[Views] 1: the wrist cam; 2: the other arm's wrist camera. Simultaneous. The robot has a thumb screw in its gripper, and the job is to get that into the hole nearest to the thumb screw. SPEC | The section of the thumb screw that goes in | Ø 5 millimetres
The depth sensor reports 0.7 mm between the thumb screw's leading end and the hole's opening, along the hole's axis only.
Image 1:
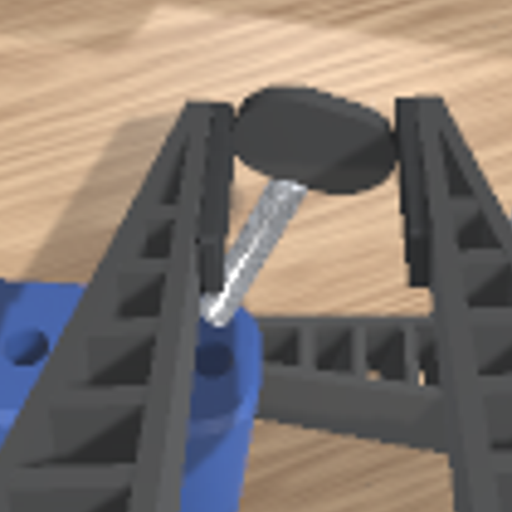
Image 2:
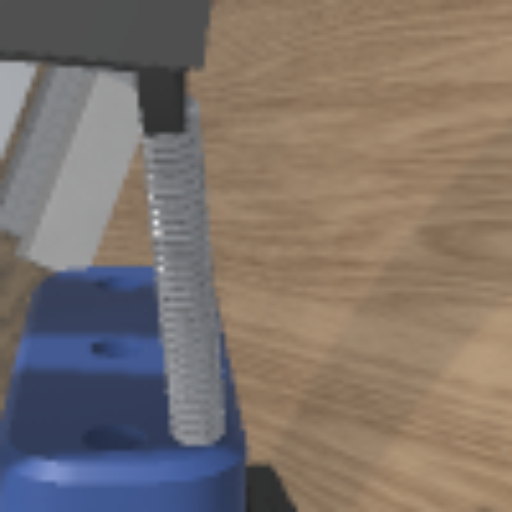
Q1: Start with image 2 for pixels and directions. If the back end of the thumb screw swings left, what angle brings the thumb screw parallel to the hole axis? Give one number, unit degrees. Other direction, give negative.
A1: -5

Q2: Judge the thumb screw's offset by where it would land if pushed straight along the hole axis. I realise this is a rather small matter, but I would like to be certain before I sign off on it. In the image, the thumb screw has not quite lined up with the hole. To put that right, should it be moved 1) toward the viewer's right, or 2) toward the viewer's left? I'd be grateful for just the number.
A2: 2

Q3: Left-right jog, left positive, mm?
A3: 7.5 mm

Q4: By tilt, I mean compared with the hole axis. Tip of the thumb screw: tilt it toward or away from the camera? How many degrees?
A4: Toward, 14°

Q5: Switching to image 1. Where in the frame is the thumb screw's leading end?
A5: (216, 310)

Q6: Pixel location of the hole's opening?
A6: (211, 358)

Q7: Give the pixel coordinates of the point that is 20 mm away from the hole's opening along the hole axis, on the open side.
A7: (225, 258)

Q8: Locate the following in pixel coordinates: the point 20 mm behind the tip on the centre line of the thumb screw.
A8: (264, 226)

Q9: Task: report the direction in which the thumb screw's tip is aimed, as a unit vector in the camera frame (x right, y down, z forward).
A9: [-0.39, 0.71, 0.59]

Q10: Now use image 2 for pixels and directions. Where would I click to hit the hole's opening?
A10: (114, 438)

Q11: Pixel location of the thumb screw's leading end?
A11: (198, 430)

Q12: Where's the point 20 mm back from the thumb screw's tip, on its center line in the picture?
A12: (180, 233)

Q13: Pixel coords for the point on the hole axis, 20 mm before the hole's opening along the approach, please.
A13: (111, 220)

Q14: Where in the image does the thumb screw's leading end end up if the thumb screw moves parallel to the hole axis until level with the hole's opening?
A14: (198, 437)

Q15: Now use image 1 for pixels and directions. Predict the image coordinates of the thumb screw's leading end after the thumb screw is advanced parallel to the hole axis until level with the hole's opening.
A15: (215, 313)

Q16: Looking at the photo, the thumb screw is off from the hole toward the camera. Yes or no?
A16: No

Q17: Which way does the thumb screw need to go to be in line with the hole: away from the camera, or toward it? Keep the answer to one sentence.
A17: It needs to go toward the camera.
